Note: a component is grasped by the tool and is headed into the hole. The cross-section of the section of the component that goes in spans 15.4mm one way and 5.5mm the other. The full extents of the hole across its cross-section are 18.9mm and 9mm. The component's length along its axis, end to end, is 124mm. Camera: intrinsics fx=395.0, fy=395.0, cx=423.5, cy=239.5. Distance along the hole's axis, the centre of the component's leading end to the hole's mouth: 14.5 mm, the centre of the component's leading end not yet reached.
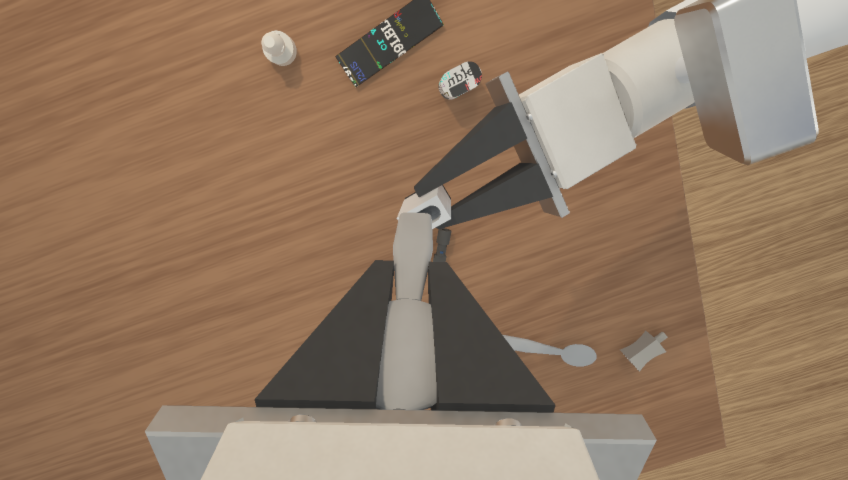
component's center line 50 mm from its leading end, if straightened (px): x=404, y=257

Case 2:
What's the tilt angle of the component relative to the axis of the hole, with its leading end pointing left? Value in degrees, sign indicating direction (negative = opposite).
3.1

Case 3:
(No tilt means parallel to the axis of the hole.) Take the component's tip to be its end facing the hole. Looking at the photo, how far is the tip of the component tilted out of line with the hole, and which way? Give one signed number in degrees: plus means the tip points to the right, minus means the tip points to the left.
-3.1°
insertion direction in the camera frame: [0.06, -0.36, 0.93]
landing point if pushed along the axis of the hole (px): x=417, y=207
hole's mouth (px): x=423, y=218
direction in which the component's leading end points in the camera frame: [0.00, -0.35, 0.94]

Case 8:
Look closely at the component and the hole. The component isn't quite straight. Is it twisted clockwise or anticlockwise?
clockwise

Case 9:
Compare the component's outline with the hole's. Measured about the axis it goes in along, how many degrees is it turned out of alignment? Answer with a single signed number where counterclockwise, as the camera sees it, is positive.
-33.8 degrees

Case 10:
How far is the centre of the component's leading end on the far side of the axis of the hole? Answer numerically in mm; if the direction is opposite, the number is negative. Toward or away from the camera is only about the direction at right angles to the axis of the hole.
-5

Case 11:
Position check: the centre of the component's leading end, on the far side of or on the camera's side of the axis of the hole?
camera's side

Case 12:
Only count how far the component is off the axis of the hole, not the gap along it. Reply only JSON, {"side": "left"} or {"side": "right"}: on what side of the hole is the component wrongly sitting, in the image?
{"side": "left"}
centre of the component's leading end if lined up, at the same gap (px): x=421, y=227
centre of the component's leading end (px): x=415, y=216

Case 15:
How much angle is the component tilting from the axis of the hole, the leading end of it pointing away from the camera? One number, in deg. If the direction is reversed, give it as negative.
1.2
